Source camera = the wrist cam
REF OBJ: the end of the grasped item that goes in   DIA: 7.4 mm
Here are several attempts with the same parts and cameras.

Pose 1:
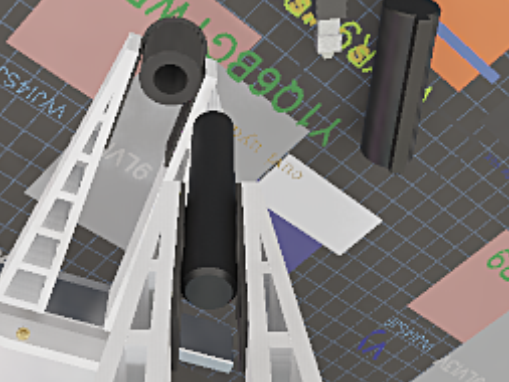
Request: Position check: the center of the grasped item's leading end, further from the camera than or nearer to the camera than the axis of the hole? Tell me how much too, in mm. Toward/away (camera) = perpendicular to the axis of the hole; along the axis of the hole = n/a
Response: Nearer, 1.3 mm
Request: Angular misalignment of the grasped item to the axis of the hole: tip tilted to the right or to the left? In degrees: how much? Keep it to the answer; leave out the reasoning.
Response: Right, 1 degree
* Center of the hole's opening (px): (170, 79)

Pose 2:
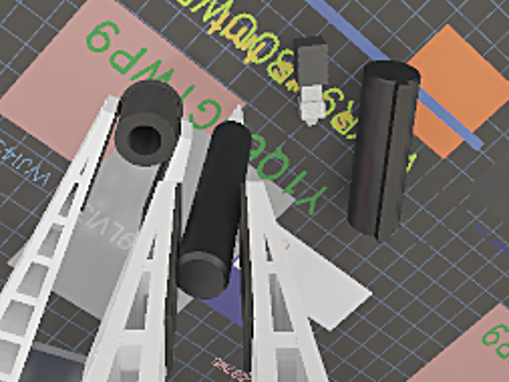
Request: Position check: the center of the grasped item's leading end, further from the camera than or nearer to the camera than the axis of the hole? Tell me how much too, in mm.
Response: Nearer, 17.3 mm
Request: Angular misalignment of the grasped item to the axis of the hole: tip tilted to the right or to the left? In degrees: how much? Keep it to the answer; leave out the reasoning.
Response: Right, 8 degrees
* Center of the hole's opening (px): (144, 140)

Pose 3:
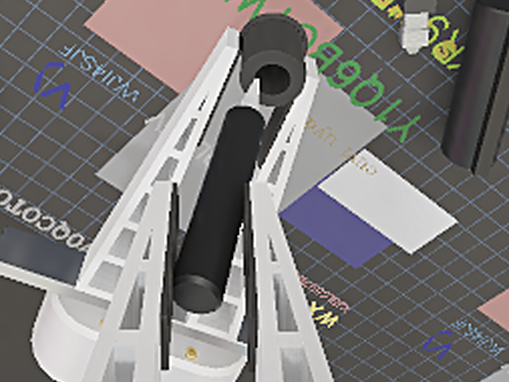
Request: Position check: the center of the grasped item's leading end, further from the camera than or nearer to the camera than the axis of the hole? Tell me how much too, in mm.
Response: Further, 0.2 mm
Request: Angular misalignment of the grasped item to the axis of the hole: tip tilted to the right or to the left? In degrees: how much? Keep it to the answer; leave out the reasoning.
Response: Right, 8 degrees
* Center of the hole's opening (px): (272, 79)

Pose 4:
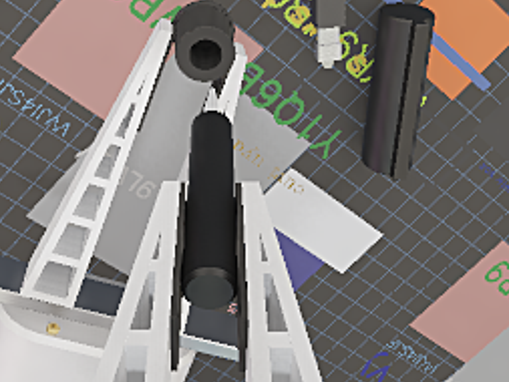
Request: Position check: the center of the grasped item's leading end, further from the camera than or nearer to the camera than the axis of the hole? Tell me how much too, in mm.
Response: Further, 4.4 mm
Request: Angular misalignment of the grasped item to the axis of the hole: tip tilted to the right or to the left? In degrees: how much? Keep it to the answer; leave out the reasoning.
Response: Right, 4 degrees
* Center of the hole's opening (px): (205, 55)

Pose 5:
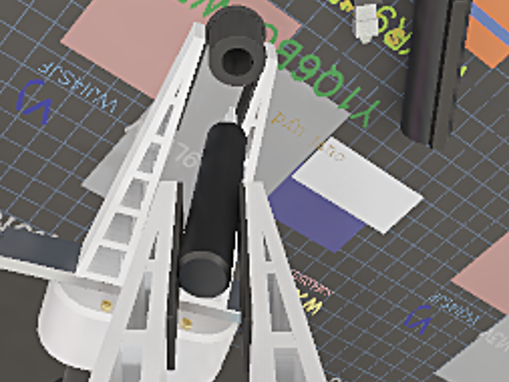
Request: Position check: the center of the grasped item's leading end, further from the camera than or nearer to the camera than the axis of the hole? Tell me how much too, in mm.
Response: Further, 1.5 mm
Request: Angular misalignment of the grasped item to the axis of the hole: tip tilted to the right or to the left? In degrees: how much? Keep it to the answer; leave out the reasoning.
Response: Right, 5 degrees
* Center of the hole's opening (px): (237, 62)
